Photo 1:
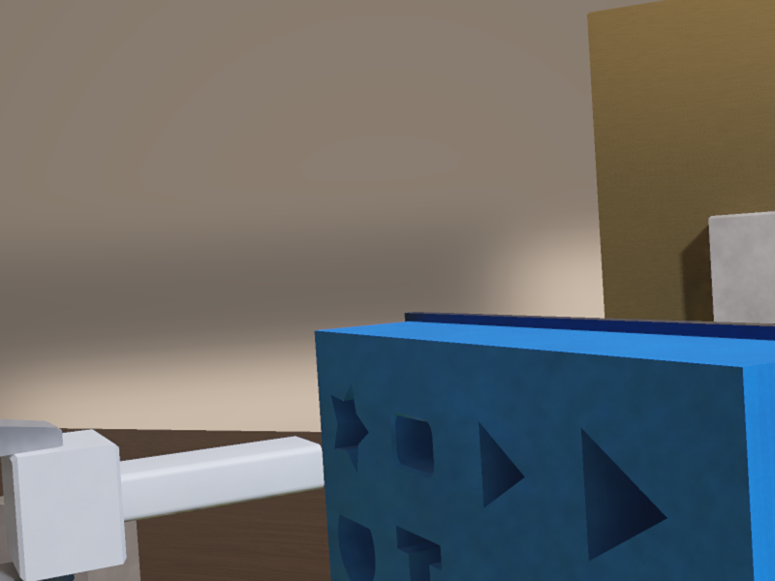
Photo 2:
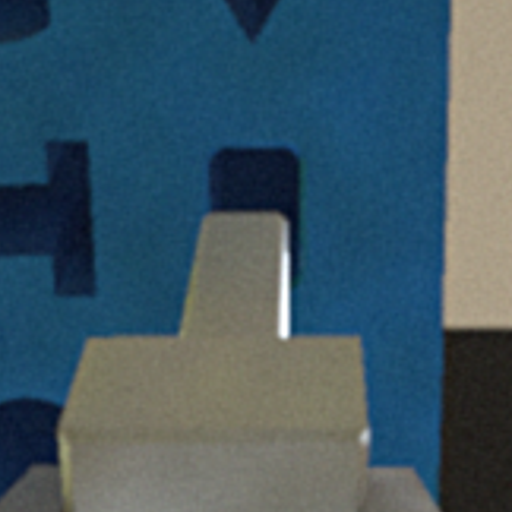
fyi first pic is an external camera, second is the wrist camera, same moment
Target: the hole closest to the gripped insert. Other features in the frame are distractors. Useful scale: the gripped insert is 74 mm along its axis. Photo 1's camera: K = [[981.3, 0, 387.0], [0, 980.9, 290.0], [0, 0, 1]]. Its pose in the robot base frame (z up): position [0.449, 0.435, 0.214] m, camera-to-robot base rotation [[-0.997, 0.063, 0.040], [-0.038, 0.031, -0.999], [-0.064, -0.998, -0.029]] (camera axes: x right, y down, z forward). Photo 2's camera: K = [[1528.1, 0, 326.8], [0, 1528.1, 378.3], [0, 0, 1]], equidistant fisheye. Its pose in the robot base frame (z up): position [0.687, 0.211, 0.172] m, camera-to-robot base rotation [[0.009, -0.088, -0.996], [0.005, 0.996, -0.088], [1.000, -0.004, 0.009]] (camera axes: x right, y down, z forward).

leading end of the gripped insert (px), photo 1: (308, 461)
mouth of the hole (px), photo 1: (411, 444)
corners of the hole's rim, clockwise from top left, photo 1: (391, 414), (429, 424), (433, 476), (394, 463)
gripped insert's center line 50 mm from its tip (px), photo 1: (115, 491)
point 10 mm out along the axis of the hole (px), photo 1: (379, 449)
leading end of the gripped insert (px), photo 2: (245, 281)
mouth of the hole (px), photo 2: (255, 217)
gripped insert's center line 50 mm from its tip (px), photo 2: (228, 449)
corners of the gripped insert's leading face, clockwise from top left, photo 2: (201, 213), (286, 212), (287, 347), (205, 348)
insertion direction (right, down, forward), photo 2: [-0.01, -0.41, 0.91]
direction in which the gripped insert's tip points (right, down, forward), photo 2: [-0.01, -0.41, 0.91]
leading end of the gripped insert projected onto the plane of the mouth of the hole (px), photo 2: (253, 212)
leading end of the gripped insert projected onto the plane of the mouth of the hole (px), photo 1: (409, 445)
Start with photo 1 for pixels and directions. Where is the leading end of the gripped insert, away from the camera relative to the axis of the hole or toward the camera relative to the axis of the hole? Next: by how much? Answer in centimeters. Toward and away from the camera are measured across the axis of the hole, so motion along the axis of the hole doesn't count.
away, 0.10 cm
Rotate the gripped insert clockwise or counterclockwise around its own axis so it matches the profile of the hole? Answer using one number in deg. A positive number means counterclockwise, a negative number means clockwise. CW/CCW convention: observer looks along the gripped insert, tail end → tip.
0
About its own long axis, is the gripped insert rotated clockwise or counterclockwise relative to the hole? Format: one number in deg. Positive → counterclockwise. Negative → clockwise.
0
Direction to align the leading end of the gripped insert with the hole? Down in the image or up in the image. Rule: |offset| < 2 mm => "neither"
neither
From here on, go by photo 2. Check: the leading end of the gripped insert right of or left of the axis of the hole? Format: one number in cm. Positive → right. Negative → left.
-0.04
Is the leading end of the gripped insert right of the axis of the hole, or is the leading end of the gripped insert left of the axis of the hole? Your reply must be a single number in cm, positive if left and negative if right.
+0.04
